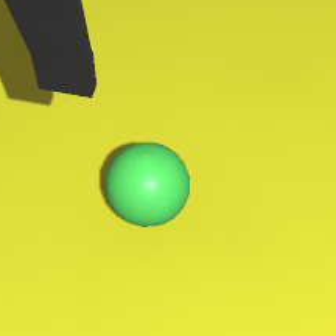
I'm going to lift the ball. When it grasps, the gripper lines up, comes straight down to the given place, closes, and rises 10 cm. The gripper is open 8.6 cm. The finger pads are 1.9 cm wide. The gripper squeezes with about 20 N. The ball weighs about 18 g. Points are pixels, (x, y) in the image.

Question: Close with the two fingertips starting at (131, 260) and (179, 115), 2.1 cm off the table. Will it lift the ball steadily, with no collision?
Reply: Yes.
